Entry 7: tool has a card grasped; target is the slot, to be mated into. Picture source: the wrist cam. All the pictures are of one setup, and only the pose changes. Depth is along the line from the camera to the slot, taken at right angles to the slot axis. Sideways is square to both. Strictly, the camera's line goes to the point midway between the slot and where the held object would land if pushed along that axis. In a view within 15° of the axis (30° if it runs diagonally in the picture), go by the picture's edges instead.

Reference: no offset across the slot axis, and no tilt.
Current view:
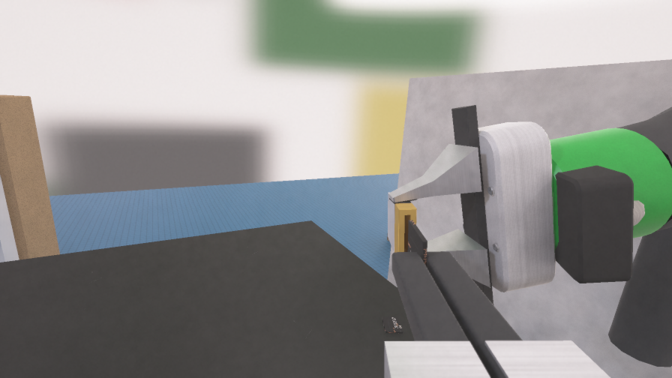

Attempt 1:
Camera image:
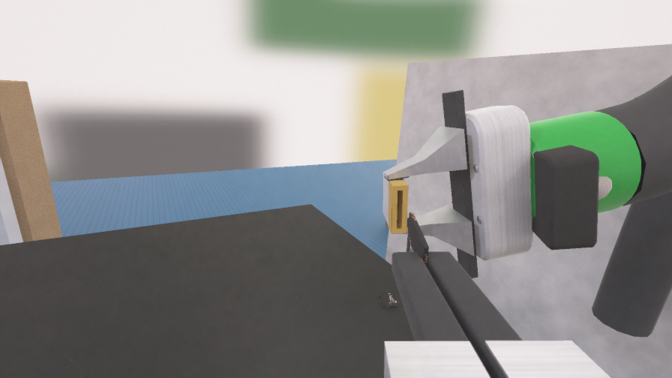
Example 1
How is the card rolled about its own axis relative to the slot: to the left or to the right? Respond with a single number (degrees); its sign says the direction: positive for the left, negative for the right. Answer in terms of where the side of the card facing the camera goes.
0.0

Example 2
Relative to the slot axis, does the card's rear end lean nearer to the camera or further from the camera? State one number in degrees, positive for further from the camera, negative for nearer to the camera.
8.8

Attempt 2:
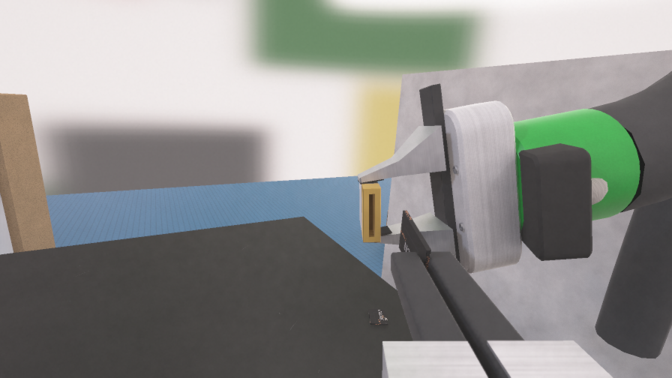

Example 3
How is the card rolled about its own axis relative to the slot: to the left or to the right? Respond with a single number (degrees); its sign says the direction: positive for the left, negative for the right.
0.0

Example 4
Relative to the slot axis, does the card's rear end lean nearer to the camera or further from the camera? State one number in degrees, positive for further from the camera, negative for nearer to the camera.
19.9

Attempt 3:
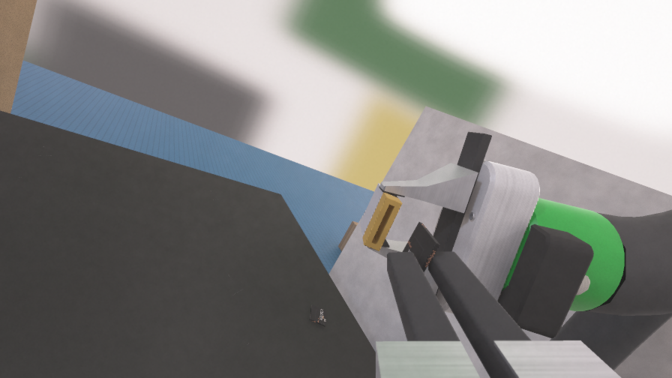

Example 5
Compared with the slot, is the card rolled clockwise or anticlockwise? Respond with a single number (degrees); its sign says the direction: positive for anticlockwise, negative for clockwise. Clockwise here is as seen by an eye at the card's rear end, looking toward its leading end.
-2.5

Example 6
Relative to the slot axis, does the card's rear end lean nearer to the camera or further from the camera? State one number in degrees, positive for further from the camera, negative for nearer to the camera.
0.0

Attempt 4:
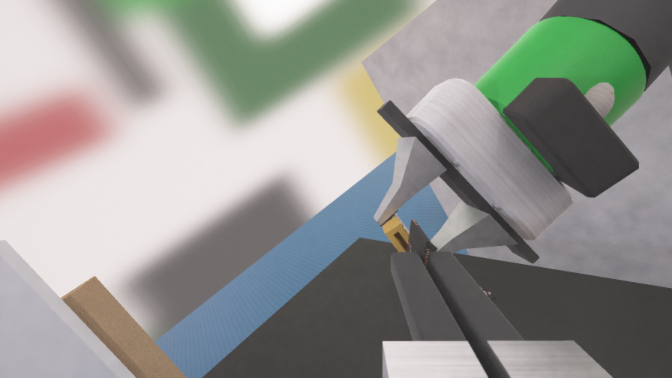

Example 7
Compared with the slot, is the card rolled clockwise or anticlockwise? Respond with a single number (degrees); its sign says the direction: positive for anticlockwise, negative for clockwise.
-41.8

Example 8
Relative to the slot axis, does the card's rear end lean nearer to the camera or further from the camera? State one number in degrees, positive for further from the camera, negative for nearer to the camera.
0.0

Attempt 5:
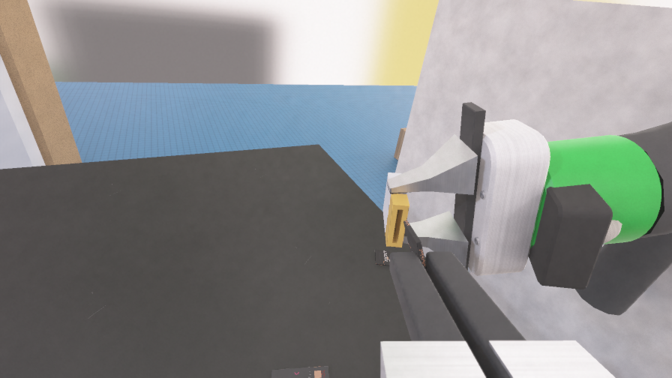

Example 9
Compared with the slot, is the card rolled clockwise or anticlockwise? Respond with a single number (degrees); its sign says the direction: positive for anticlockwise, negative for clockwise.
18.0

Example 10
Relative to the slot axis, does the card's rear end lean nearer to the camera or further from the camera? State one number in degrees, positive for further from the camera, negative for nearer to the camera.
-15.4

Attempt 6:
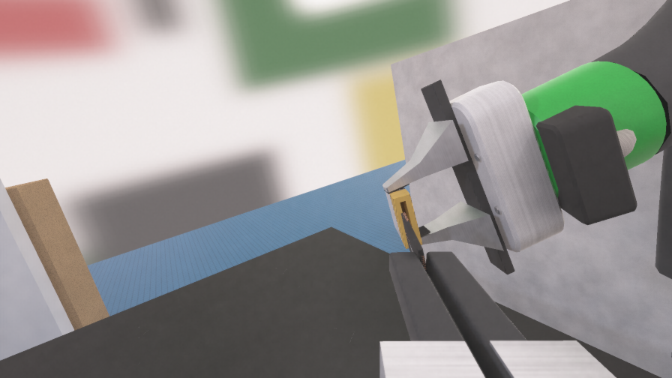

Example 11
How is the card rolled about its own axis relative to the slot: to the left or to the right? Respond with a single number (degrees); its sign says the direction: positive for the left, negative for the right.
0.2

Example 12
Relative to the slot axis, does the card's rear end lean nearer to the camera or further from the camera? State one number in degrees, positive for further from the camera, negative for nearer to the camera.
14.1

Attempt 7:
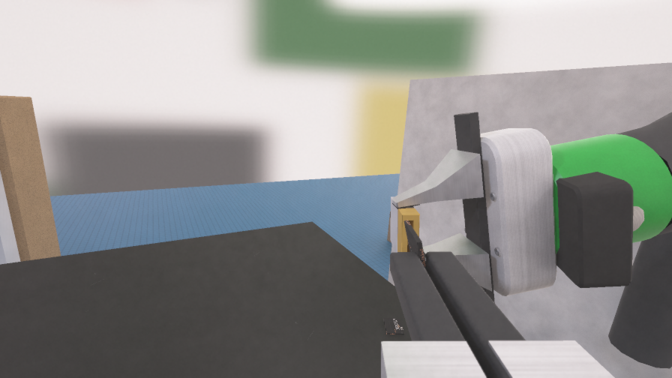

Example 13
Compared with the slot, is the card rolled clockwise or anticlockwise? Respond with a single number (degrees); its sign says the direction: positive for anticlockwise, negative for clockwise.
11.5

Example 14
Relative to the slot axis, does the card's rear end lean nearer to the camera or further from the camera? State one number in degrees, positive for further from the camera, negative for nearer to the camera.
0.0
